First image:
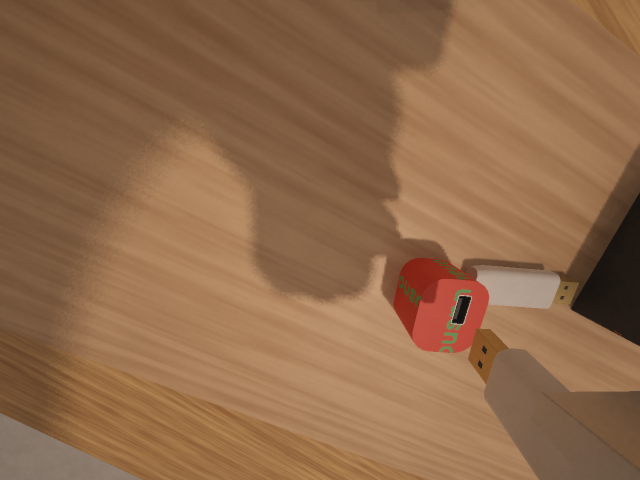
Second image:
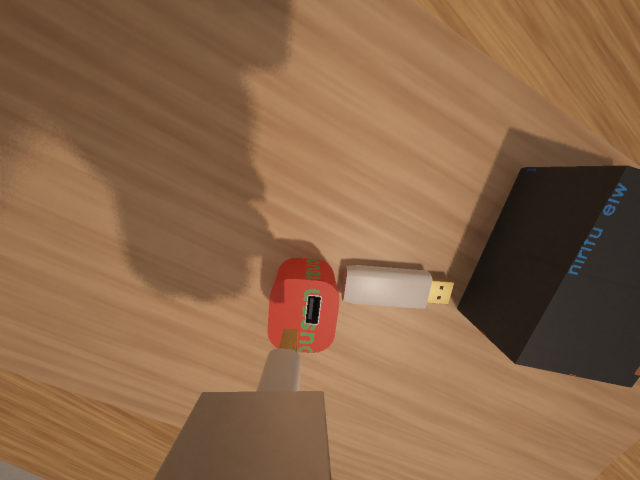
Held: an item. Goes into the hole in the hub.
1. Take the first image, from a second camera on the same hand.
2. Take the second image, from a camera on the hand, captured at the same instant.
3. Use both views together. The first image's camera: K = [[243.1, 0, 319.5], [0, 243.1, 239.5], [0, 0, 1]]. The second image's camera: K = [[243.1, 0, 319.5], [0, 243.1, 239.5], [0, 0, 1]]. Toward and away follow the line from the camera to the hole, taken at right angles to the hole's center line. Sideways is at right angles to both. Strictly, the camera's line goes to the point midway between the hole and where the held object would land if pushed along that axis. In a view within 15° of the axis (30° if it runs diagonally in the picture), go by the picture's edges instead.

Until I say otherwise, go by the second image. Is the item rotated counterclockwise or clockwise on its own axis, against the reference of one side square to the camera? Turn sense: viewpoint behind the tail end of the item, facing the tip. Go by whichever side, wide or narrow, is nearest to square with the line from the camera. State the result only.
Counterclockwise
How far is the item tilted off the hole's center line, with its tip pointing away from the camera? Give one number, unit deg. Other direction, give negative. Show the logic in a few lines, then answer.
Tip at [291, 344]
10 mm back along its center line: [285, 369]
If it were straight, that would be at [288, 368]
The difference has a component of 0.9 px away from the camera
At about 2.93 px/mm, that's 0.9 / 2.93 = 0.3 mm
Its tail end leans asin(0.3 / 10) = 2° that way, so its tip points toward the camera
=> -2
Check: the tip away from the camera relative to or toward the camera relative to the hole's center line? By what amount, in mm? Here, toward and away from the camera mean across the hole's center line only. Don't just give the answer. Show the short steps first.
The second image: tip at [291, 344], hole at [313, 310]
The first image: tip at [478, 344], hole at [461, 310]
Let g be the gap along the axis, d the offset away from the second image's camera, and s the offset to the right in the second image
s ≈ -7.2 mm
In the second image it looks 10.3 mm out along the axis: 0.53 g + 0.85 d + 0.06 s = 10.3
In the first image it looks 4.1 mm across the axis (down is positive): 0.78 d - 0.62 s = 4.1
Solving: g = 21.0 mm, d = -0.5 mm
=> Toward, 0.5 mm
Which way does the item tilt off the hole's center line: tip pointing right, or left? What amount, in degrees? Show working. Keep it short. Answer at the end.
Tip at [291, 344]
10 mm back along its center line: [285, 369]
If it were straight, that would be at [288, 368]
The difference has a component of 2.4 px left
At about 3.6 px/mm, that's 2.4 / 3.6 = 0.7 mm
Its tail end leans asin(0.7 / 10) = 4° that way, so its tip points right
=> Right, 4°
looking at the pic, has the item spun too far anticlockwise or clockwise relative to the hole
anticlockwise
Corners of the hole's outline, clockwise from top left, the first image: [459, 295], [471, 296], [463, 324], [451, 323]
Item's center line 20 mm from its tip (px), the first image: [527, 402]
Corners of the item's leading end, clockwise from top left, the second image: [283, 327], [298, 328], [297, 359], [284, 359]
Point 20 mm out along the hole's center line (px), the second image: [313, 344]
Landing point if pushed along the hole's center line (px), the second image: [295, 308]
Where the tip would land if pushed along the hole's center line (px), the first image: [444, 308]
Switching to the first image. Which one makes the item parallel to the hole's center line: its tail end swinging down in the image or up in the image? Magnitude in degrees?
Up, 4°
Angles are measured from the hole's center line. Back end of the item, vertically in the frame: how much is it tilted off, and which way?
4°, down
